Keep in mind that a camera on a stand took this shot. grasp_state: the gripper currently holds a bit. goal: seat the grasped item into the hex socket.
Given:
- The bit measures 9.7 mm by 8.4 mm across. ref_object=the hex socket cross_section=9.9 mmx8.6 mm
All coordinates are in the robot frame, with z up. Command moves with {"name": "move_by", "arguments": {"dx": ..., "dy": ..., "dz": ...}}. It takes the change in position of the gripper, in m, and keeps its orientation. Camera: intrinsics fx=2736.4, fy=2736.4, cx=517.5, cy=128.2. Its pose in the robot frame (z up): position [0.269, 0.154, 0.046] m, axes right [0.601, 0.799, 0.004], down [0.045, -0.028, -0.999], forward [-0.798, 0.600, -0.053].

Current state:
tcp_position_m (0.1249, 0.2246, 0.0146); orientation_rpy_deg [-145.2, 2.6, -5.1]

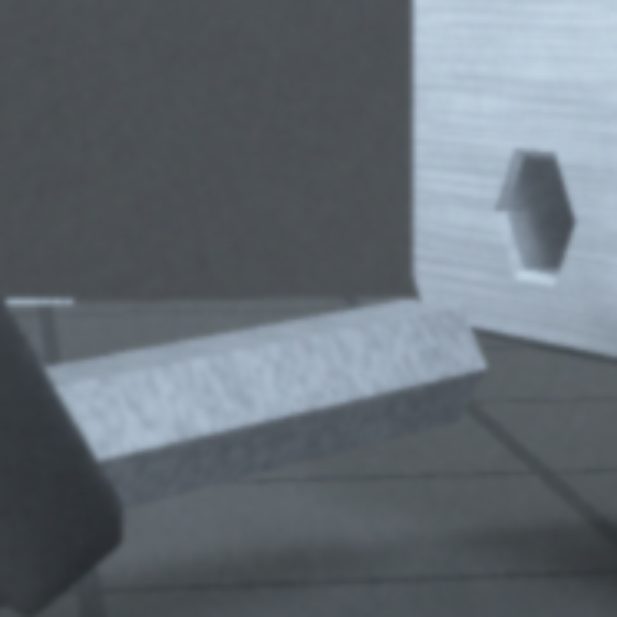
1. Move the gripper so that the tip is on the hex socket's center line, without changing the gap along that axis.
{"name": "move_by", "arguments": {"dx": 0.0004, "dy": 0.0000, "dz": 0.0102}}

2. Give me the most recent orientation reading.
[-145.2, 2.6, -5.1]
